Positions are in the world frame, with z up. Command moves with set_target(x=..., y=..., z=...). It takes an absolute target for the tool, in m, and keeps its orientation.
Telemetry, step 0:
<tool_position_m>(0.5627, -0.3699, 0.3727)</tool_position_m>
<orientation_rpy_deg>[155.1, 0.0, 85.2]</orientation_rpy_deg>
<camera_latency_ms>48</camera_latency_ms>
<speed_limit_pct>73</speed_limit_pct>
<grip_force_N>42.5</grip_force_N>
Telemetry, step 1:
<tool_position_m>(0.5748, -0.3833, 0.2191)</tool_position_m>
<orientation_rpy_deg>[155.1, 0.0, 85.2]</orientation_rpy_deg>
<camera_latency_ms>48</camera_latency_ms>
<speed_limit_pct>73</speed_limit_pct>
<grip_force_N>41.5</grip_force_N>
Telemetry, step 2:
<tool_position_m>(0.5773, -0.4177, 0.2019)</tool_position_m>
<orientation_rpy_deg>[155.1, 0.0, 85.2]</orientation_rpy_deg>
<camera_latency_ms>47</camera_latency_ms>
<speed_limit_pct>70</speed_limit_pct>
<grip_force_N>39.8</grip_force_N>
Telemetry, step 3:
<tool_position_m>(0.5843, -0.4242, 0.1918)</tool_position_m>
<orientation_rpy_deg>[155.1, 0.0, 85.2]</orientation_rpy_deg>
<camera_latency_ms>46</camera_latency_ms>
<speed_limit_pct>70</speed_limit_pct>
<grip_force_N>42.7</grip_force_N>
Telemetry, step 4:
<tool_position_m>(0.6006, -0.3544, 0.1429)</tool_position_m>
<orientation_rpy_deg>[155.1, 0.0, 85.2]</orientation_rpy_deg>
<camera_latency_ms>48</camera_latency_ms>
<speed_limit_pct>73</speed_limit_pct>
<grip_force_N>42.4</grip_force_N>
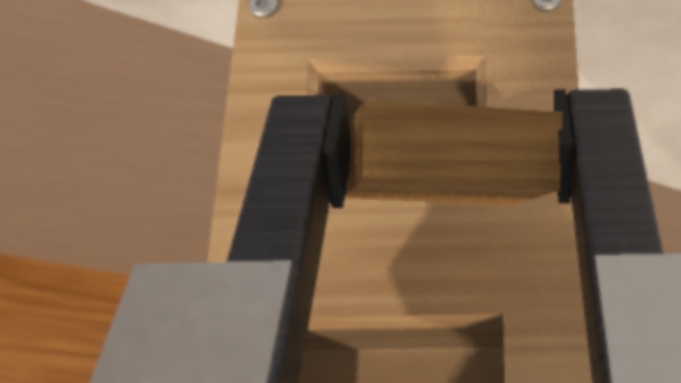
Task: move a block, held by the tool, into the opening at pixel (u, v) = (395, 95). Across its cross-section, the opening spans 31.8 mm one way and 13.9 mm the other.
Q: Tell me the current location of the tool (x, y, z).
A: (0.6006, -0.3544, 0.1429)
